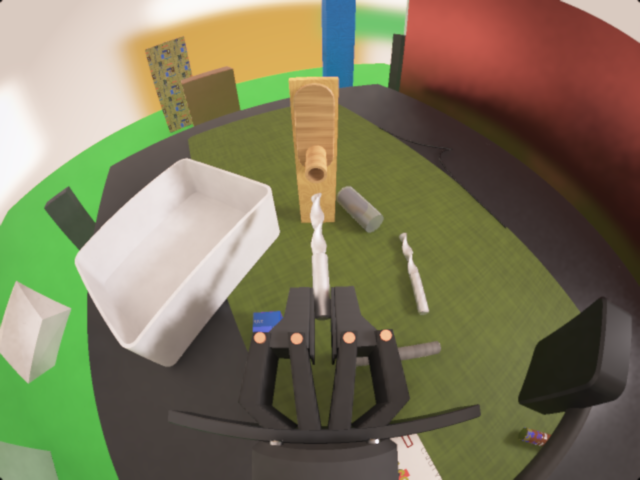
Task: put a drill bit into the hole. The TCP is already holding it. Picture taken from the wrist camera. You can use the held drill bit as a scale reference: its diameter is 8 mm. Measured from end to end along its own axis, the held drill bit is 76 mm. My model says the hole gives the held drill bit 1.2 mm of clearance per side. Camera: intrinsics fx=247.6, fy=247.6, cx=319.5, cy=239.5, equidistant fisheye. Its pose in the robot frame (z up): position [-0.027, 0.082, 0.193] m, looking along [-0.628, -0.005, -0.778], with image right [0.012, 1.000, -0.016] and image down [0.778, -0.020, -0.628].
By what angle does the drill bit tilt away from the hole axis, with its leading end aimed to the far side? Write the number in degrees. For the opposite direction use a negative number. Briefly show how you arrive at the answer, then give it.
If it were straight, the drill bit would be seen about 41° from end-on
It's seen about 48° from end-on
Its tail end leans 48 - 41 = 7° to the far side, so its leading end points to the near side
So: -7
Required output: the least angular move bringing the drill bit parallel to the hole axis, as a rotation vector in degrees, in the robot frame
[0, -7, -2]
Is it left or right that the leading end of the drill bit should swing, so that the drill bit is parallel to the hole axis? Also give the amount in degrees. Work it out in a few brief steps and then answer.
Leading end at [316, 196]
50 mm back along its center line: [320, 269]
If it were straight, that would be at [316, 263]
The difference has a component of 3.8 px right
At about 1.99 px/mm, that's 3.8 / 1.99 = 1.9 mm
Its tail end leans asin(1.9 / 50) = 2° that way, so its leading end points left
So: 2° right
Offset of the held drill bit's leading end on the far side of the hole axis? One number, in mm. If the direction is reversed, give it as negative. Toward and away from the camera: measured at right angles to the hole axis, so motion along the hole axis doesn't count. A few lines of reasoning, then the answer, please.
Leading end at [316, 196], hole at [316, 174]
Gap along the axis ≈ 12.3 mm
Pushed straight in, it lands at [316, 184]
Its miss has a component of 9.6 px to the far side
Scale that way ≈ 1.22 px/mm
Offset = 9.6 / 1.22 = 7.9 mm
So: +7.9
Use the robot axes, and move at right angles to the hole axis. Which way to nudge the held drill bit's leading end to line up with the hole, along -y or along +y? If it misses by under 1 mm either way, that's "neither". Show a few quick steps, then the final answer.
Move right ≈ -0.1 mm, along [0.00, 1.00, -0.02]
Move to the far side ≈ -7.9 mm, along [0.00, -0.02, -1.00]
y: -0.1 × 1.0 + -7.9 × -0.02 = 0.1 mm
So: neither
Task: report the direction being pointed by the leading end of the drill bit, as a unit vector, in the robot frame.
[-0.99, -0.04, 0.12]
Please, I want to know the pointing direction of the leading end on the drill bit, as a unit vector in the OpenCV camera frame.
[-0.05, -0.85, 0.53]
